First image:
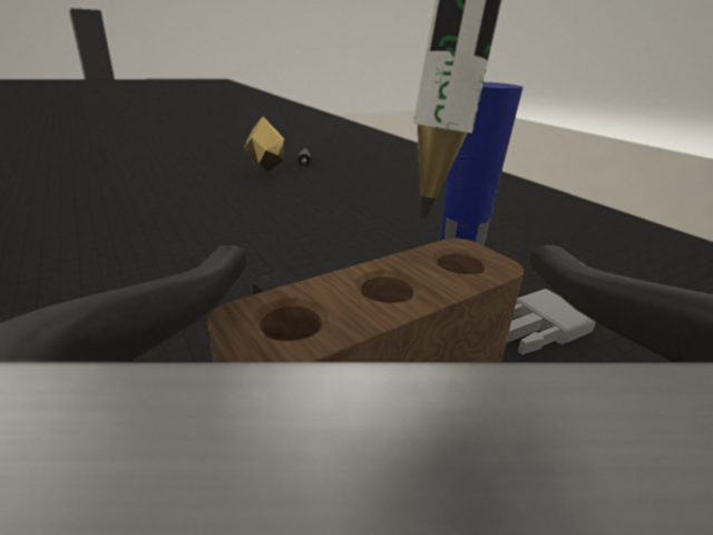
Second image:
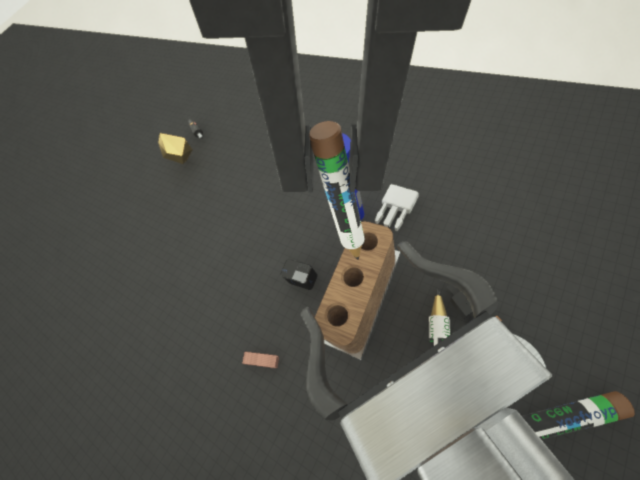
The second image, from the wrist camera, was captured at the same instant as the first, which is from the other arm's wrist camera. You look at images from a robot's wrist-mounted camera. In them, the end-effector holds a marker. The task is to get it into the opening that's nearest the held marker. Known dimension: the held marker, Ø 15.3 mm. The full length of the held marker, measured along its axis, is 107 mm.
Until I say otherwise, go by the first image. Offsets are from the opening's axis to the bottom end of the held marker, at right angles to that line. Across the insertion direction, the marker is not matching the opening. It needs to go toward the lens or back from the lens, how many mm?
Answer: Toward the lens, 1 mm.
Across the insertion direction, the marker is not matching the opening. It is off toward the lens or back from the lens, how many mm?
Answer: Back from the lens, 1 mm.
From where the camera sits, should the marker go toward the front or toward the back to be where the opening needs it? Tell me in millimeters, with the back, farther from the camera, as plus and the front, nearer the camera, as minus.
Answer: -1 mm
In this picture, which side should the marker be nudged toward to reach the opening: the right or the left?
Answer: It should be nudged toward the left.
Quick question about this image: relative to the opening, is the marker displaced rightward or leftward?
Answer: It's displaced rightward.
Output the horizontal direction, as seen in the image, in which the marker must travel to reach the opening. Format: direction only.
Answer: left
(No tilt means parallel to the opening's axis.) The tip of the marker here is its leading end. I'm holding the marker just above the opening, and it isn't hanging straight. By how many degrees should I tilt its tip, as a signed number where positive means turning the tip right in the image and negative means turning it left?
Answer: 5°
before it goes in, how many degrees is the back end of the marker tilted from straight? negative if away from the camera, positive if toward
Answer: -9°
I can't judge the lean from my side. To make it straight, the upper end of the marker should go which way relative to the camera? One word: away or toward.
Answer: toward
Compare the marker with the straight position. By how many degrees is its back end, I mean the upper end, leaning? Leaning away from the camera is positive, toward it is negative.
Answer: +9°
